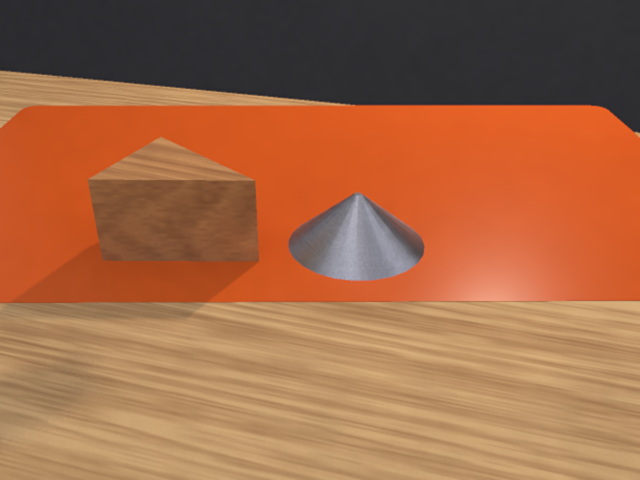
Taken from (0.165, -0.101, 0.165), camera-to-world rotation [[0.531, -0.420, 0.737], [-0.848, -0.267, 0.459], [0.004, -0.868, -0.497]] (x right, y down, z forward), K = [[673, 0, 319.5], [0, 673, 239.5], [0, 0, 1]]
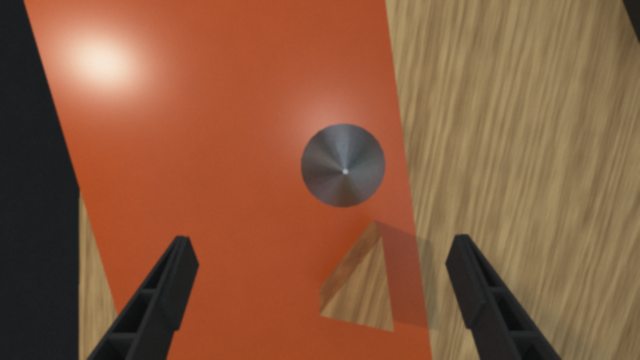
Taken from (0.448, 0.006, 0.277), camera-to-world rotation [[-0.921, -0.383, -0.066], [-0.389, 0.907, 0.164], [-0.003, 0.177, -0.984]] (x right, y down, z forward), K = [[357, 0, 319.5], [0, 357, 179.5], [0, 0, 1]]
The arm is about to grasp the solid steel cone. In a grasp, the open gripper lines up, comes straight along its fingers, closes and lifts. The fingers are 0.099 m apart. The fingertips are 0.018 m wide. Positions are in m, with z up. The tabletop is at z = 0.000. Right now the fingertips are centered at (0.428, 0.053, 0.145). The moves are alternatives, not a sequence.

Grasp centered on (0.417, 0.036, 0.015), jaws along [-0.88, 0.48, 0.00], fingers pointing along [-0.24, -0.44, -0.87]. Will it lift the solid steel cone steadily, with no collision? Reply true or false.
false

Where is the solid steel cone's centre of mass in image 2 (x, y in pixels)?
(343, 167)

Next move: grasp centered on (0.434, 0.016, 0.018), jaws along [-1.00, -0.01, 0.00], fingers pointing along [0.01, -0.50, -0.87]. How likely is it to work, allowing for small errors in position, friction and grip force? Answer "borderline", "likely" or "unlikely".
unlikely
